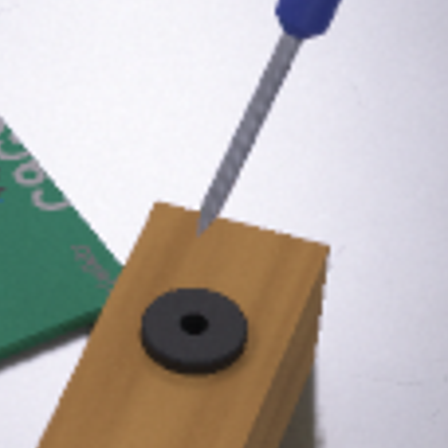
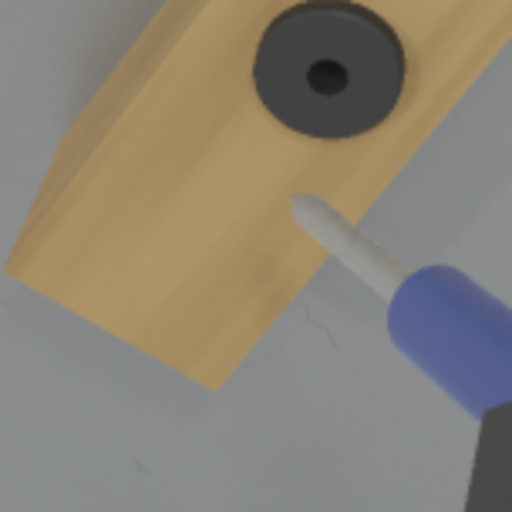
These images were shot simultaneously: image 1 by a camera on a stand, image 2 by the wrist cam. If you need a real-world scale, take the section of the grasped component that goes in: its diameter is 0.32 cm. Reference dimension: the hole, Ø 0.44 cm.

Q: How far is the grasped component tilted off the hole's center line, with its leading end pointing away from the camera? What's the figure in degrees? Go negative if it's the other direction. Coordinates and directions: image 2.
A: +24
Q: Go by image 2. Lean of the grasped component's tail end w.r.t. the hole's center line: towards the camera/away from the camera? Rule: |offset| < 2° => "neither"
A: Towards
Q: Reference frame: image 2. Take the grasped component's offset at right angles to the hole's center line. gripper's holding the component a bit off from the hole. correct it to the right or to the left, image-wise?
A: to the right
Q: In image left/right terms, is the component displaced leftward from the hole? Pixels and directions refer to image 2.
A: Yes
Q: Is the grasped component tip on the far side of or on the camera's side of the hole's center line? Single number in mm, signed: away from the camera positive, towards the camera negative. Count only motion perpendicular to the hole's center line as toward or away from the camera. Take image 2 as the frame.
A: +1.1
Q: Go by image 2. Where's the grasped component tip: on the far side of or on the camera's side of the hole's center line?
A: Far side
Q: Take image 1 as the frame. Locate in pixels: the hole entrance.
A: (194, 324)
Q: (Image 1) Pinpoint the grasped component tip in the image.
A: (198, 235)
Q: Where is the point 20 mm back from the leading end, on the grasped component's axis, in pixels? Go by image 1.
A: (255, 114)
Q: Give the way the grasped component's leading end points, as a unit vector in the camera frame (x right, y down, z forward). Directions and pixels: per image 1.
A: [-0.35, 0.84, 0.42]
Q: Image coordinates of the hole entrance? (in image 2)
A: (327, 77)
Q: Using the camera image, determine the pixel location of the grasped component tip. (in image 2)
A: (292, 196)
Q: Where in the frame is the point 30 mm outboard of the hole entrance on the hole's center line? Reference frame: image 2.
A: (286, 250)
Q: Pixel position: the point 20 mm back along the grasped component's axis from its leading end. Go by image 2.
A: (366, 258)
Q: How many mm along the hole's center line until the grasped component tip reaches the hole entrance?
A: 20.3 mm
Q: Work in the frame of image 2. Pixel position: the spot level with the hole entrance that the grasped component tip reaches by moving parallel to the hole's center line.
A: (319, 84)
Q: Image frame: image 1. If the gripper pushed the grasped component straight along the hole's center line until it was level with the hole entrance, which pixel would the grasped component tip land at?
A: (190, 329)
